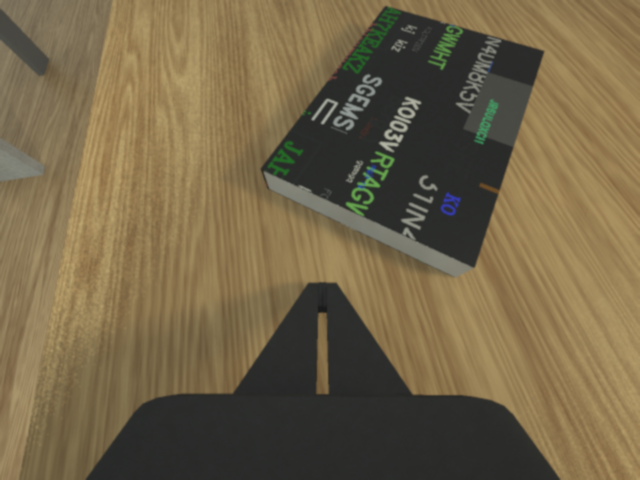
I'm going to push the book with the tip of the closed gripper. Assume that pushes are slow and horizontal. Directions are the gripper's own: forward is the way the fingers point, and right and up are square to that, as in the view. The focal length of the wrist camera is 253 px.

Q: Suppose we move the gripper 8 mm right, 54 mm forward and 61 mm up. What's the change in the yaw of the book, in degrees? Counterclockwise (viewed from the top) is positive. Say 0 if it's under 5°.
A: -9

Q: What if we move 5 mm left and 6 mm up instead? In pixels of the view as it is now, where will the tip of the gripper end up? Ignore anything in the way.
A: (313, 275)
